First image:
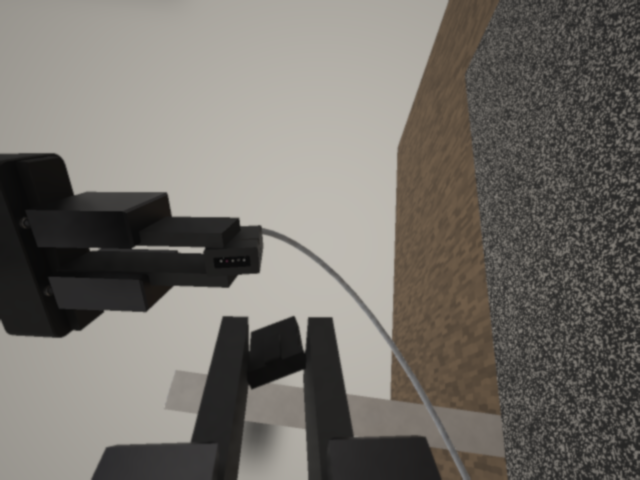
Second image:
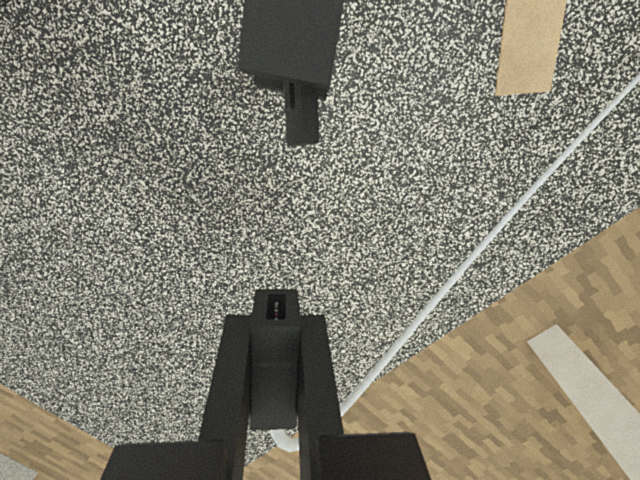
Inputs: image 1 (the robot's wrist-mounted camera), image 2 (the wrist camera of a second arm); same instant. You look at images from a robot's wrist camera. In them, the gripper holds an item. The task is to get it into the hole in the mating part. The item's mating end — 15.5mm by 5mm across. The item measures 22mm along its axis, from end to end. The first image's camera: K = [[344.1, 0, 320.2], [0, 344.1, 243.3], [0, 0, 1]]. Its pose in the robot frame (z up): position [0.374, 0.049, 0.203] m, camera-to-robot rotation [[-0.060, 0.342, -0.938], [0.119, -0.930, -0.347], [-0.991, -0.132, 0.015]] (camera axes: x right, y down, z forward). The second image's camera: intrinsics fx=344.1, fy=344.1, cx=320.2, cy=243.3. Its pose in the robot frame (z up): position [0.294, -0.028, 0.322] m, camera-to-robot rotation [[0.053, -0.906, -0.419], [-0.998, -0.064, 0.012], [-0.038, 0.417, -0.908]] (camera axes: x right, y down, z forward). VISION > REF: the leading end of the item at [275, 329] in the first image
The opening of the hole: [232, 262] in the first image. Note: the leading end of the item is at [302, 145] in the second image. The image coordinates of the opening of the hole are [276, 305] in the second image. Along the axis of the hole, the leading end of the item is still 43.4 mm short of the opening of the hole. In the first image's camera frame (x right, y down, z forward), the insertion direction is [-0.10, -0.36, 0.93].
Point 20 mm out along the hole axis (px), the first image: [225, 283]
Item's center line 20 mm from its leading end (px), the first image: [277, 366]
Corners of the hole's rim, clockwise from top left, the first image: [212, 257], [249, 255], [250, 266], [214, 268]
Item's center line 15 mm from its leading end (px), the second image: [299, 91]
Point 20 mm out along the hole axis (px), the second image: [278, 235]
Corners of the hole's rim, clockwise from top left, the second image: [267, 293], [285, 294], [286, 319], [265, 319]
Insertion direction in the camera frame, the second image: [-0.06, 0.96, 0.26]
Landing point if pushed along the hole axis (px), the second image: [296, 280]
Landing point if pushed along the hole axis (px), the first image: [276, 272]
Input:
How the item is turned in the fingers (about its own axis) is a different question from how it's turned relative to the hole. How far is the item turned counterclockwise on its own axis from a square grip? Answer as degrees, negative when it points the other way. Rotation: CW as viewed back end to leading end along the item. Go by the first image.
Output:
+22
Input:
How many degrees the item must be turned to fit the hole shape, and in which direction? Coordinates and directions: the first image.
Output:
17° clockwise
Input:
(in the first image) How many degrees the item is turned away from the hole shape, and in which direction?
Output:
17° counterclockwise
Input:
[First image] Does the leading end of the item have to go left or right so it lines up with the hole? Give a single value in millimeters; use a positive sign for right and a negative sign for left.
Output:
-20
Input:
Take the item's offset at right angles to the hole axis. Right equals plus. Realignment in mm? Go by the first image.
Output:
-20 mm
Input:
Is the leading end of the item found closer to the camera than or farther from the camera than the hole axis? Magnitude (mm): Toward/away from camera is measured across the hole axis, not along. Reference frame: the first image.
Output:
Farther, 2 mm
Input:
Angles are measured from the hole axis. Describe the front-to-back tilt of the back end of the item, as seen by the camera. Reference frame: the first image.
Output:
Leaning toward the camera
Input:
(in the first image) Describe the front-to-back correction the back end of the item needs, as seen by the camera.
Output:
Leaning away from the camera
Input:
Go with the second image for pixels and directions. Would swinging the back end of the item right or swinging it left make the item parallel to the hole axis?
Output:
Right
